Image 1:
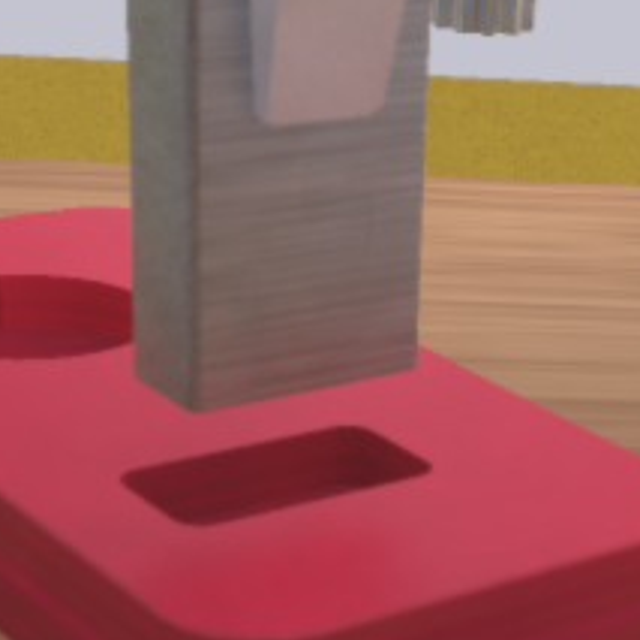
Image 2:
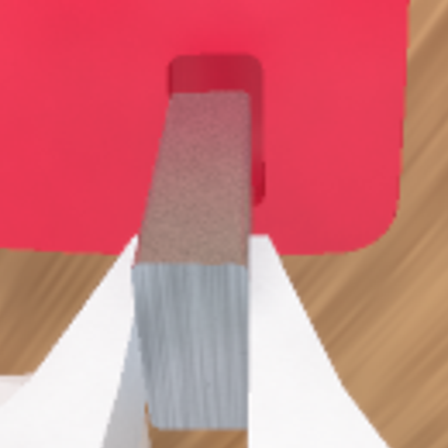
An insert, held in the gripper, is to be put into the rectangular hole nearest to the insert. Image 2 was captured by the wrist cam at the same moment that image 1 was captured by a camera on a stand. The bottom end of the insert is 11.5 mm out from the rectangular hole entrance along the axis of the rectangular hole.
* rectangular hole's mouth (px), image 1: [278, 472]
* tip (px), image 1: [278, 372]
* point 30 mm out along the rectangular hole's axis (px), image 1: [281, 202]
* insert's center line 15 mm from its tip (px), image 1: [279, 234]
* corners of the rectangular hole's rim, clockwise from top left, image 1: [107, 474], [357, 421], [444, 470], [189, 531]
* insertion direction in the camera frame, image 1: [-0.07, 0.90, 0.43]
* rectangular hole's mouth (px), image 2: [217, 135]
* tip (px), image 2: [213, 167]
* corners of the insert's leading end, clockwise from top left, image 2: [169, 92], [250, 91], [253, 234], [179, 234]
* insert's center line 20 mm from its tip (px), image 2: [206, 233]
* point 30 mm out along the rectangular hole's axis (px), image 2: [208, 227]
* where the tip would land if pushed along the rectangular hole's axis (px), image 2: [216, 135]
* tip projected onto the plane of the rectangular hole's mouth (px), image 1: [277, 472]

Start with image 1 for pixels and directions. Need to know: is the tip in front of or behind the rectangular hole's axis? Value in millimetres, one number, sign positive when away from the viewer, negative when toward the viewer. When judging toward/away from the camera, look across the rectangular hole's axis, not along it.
0

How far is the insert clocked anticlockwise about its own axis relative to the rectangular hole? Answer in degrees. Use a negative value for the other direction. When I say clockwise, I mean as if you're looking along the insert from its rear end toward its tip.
0.0

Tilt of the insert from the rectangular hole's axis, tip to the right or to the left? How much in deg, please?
right, 0.1°

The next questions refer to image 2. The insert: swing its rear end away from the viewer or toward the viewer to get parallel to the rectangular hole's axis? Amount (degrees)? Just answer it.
toward, 0.1°
